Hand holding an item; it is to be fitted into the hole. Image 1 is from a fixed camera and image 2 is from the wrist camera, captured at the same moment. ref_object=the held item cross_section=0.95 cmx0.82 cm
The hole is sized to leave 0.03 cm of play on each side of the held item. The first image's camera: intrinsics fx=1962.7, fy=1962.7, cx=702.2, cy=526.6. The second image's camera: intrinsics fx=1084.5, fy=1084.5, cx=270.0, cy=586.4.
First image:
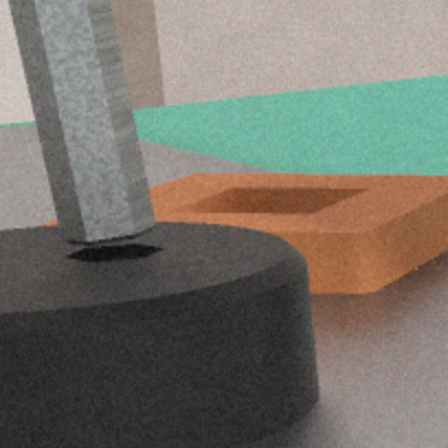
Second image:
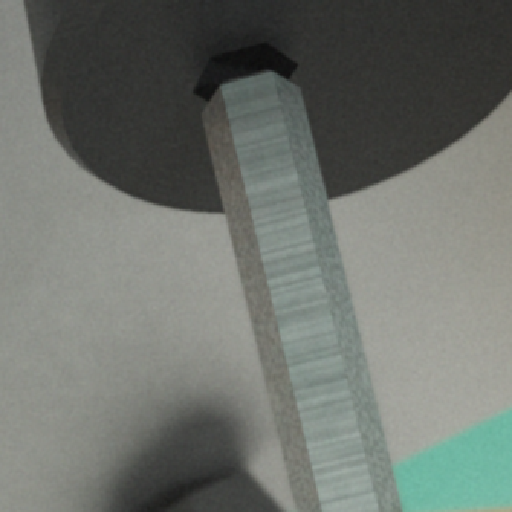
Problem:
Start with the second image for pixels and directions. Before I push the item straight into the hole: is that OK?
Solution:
No. Tilt the item's tail end 5.0° closer to the camera, pivoting on its tip. Then slide it straight in.

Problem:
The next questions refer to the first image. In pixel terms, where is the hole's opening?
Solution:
(114, 252)

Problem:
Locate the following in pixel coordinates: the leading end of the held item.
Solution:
(110, 237)

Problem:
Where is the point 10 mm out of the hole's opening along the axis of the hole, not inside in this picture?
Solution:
(102, 154)

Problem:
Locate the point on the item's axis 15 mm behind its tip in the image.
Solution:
(78, 89)

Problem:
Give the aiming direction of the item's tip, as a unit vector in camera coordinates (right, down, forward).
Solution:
[0.12, 0.94, 0.33]

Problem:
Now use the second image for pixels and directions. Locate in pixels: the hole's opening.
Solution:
(245, 78)

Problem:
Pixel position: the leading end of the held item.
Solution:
(249, 95)

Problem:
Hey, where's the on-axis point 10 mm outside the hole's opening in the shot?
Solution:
(266, 177)

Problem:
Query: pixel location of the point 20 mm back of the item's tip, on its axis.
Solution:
(298, 301)

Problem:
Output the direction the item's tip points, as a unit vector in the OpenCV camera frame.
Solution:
[-0.23, -0.97, 0.06]

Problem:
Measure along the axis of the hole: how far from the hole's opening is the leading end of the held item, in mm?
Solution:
2 mm

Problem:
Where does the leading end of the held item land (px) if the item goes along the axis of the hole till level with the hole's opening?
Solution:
(245, 79)

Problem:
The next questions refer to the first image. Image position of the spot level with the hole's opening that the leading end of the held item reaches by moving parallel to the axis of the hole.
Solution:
(112, 252)
